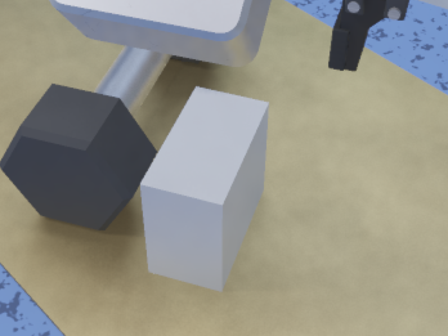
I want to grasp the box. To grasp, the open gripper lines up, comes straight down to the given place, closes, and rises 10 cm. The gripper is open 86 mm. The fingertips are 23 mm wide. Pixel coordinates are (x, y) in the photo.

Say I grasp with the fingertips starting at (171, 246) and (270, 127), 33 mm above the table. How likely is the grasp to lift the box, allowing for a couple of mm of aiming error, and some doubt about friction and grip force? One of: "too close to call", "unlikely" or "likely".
likely
